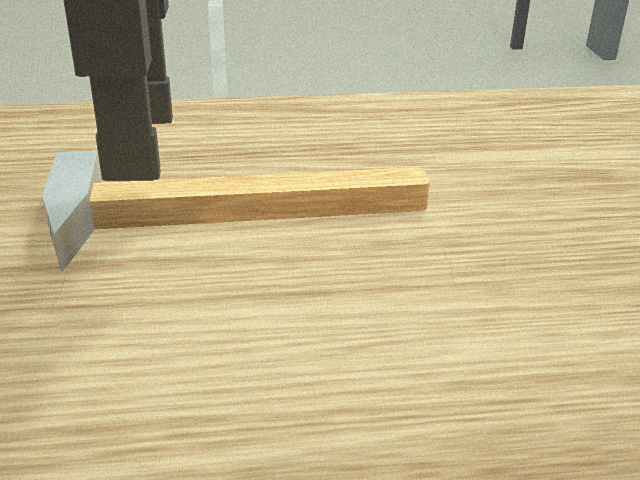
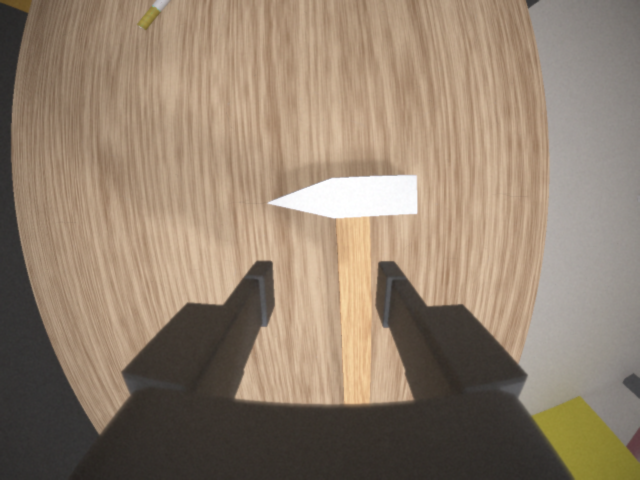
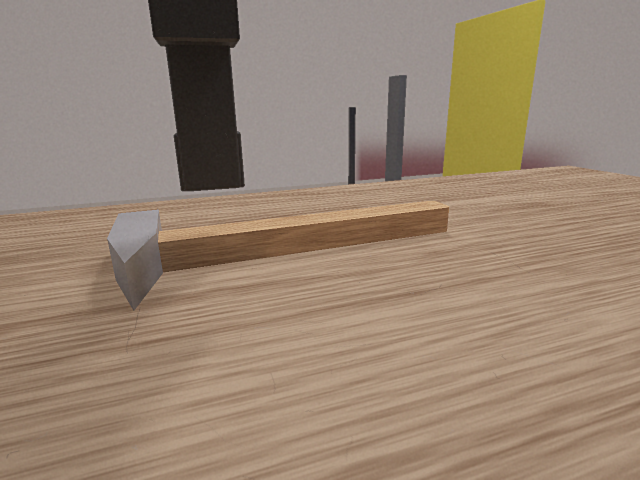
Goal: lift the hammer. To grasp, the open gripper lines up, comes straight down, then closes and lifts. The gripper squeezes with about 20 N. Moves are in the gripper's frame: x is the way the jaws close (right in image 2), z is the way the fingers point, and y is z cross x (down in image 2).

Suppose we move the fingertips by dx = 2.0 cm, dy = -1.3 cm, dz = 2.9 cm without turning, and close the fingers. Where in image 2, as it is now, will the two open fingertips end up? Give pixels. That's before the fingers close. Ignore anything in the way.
(313, 247) and (400, 247)

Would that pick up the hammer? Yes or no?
No

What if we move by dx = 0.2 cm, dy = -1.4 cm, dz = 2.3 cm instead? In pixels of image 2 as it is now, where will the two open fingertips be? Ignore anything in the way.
(282, 247) and (374, 247)

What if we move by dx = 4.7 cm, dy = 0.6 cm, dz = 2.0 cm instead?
(357, 281) and (442, 280)

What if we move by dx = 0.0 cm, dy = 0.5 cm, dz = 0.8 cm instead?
(276, 287) and (373, 288)

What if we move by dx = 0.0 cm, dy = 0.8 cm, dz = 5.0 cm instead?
(286, 267) and (364, 268)

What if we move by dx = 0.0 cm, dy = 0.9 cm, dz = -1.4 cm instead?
(270, 311) and (379, 311)

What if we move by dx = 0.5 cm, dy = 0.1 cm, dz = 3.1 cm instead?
(289, 268) and (375, 268)

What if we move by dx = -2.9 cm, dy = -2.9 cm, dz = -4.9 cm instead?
(174, 257) and (320, 259)

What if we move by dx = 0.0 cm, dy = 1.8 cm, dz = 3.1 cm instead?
(283, 291) and (367, 291)
